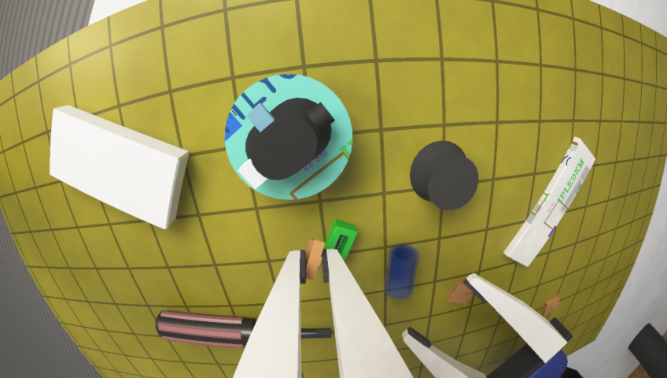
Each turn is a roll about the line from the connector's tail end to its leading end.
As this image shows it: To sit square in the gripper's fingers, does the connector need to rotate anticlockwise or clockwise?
Anticlockwise

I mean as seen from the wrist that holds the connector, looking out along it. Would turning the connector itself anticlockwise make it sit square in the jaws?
Yes

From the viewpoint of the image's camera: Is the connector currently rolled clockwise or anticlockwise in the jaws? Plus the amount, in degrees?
19° clockwise
